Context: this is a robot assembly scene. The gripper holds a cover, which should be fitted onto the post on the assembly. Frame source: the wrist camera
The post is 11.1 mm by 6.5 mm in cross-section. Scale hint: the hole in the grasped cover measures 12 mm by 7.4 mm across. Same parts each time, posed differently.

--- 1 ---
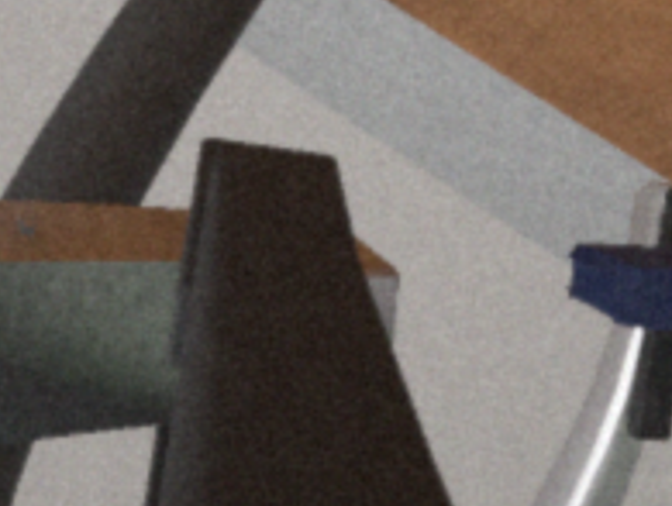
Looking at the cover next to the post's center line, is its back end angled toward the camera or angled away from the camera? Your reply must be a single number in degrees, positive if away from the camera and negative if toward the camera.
-1
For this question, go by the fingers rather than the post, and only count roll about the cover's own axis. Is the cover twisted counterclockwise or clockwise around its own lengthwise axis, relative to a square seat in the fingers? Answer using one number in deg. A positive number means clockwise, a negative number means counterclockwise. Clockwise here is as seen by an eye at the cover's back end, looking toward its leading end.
-8
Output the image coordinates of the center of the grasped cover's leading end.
(362, 299)
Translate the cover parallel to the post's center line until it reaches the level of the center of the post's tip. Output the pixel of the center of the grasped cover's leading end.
(576, 304)
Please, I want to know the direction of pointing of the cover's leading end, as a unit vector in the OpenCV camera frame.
[0.95, 0.06, 0.31]

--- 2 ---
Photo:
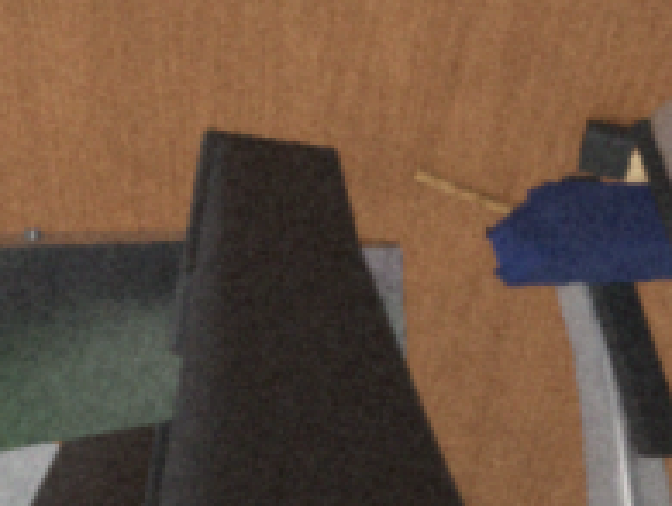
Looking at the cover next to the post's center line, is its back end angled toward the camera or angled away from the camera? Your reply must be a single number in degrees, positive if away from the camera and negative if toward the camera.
-1
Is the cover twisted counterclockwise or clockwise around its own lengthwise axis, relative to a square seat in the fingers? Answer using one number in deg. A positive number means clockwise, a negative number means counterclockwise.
-23
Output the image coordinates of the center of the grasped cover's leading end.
(364, 294)
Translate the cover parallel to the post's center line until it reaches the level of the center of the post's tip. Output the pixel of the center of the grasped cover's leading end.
(447, 291)
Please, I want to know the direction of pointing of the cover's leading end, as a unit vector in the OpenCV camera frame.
[0.91, 0.04, 0.41]

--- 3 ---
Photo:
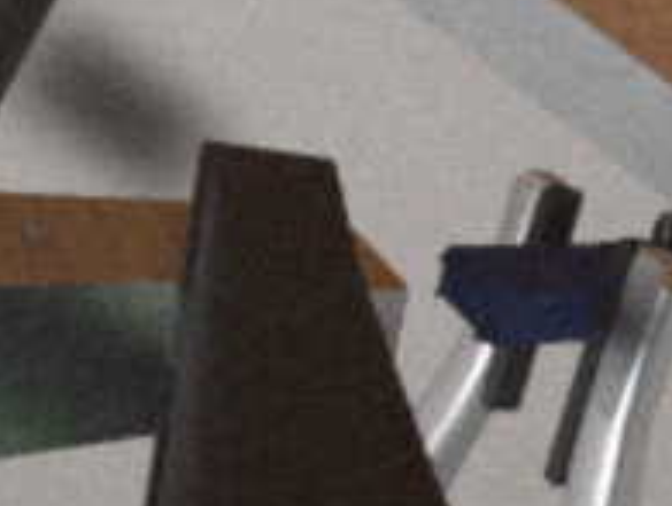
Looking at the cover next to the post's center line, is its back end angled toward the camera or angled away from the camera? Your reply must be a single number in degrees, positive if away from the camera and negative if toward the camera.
0
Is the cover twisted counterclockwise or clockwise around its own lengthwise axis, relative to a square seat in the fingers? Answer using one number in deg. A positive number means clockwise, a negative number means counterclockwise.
0
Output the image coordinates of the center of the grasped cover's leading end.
(363, 299)
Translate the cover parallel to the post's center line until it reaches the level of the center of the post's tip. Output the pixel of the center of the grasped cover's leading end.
(458, 294)
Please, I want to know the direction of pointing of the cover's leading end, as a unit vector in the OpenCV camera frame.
[0.92, 0.08, 0.38]

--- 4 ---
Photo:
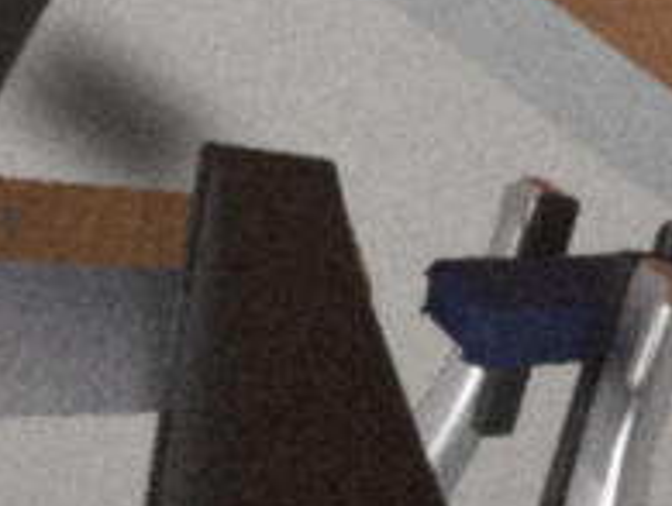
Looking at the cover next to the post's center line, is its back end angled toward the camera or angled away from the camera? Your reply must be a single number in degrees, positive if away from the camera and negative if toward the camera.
18
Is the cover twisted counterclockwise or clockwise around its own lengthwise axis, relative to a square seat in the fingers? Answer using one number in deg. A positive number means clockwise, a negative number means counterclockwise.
1
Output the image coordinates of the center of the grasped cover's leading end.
(355, 300)
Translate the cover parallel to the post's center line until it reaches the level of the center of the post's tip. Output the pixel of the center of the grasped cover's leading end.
(427, 296)
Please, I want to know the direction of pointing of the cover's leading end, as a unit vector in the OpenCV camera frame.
[1.00, 0.05, 0.08]

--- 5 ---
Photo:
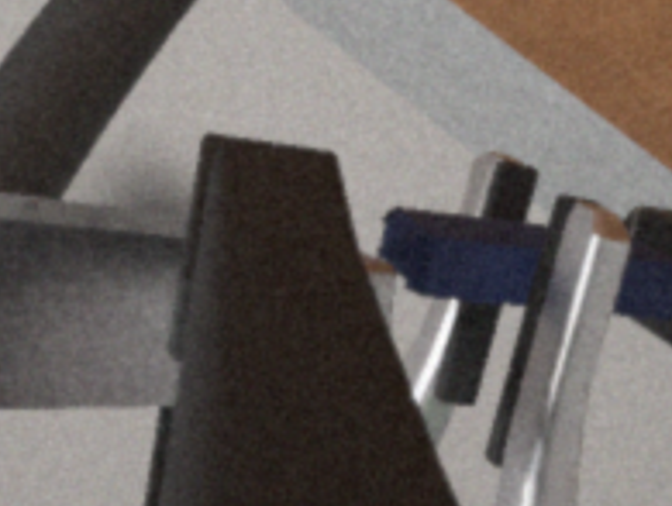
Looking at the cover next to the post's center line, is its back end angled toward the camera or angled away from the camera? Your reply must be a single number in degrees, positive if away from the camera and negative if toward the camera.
1
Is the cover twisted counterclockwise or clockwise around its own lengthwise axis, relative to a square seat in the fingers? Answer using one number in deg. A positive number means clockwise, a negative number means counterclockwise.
-17
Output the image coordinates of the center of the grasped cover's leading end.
(359, 311)
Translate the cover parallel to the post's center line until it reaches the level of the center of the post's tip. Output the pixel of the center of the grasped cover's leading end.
(400, 314)
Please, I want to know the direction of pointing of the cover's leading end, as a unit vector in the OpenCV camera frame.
[0.95, 0.14, 0.28]

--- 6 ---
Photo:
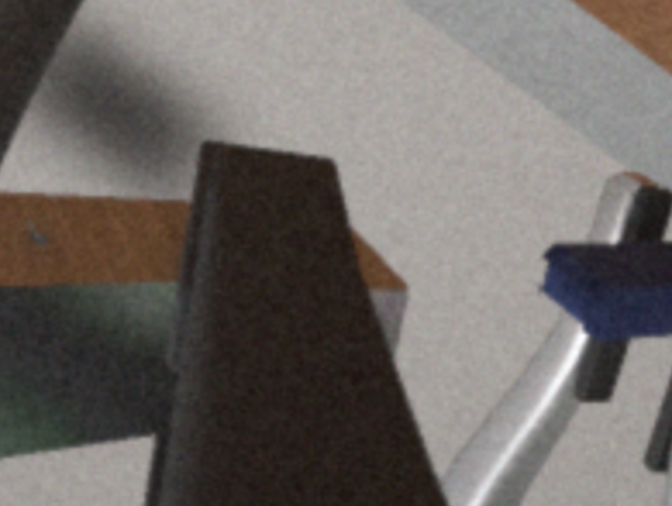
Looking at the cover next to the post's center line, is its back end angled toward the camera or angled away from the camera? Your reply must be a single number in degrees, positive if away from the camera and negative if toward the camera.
0
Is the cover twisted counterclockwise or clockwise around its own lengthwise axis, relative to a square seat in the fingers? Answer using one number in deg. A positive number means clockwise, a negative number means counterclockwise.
0
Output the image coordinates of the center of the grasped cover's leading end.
(363, 299)
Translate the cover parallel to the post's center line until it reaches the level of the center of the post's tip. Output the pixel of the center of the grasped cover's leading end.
(566, 290)
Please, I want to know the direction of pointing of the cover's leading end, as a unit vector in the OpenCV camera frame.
[0.92, 0.08, 0.38]

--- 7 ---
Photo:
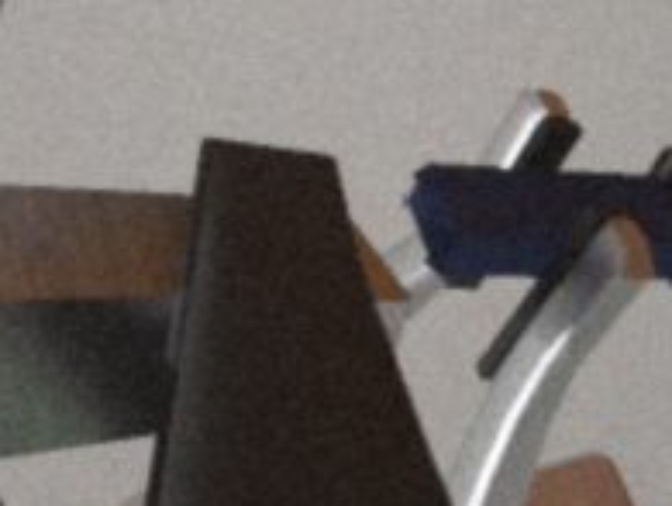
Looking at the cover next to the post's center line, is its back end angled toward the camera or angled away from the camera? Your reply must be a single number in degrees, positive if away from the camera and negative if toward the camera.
-5
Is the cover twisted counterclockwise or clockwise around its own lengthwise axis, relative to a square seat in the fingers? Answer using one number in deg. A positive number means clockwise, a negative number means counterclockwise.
6
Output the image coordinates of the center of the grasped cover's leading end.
(363, 297)
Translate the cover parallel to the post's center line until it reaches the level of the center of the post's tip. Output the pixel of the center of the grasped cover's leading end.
(430, 297)
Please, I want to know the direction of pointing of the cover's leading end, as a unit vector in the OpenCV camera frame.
[0.92, 0.08, 0.38]

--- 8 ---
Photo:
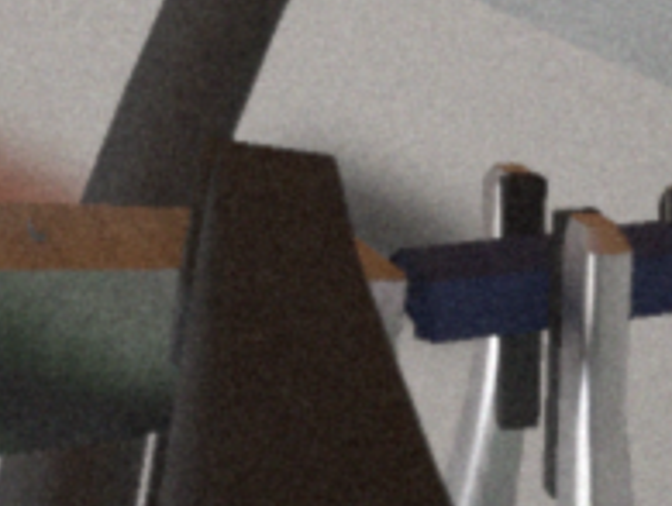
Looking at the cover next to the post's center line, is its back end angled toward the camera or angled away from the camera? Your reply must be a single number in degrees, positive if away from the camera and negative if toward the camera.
-16
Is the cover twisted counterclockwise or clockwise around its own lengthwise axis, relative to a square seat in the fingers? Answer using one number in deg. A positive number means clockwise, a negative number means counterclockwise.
-7
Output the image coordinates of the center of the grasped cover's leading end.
(362, 301)
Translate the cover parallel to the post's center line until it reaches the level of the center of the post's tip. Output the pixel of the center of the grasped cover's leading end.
(401, 296)
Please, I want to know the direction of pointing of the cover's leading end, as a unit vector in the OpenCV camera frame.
[0.92, 0.08, 0.38]
